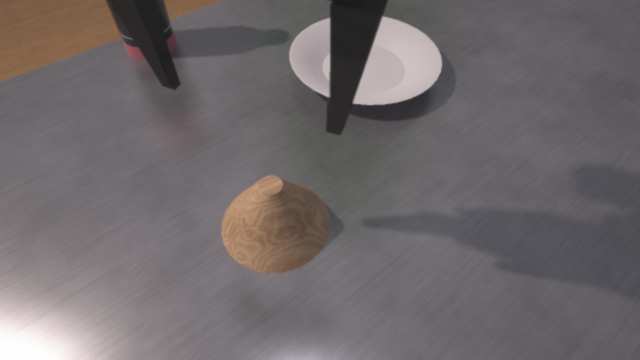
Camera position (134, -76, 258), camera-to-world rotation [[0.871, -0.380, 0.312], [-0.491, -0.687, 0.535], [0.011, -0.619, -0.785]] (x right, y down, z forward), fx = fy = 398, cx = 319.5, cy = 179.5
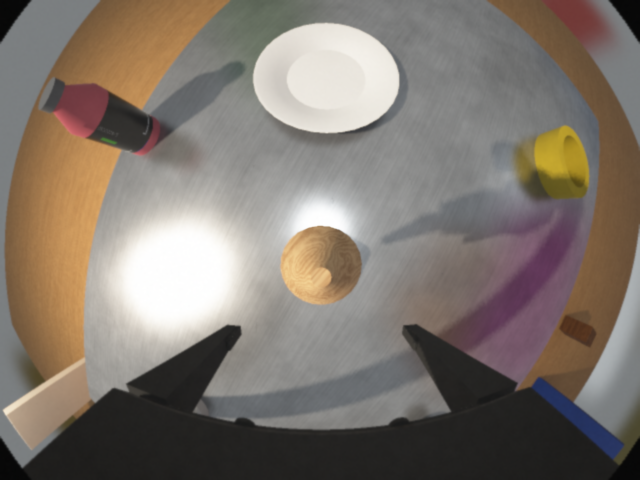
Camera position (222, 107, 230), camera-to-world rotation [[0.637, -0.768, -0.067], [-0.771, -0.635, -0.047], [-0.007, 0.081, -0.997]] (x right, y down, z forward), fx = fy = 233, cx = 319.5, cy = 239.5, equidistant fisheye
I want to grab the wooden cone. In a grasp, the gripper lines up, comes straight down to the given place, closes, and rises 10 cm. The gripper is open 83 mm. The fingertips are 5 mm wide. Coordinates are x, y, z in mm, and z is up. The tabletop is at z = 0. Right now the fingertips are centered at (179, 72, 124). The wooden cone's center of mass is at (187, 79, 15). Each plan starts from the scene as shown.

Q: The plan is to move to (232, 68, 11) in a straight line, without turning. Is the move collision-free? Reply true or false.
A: false

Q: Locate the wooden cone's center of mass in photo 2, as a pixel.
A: (321, 269)

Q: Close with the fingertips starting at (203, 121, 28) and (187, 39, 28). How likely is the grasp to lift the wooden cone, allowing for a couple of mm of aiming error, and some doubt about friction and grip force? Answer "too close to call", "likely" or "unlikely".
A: too close to call
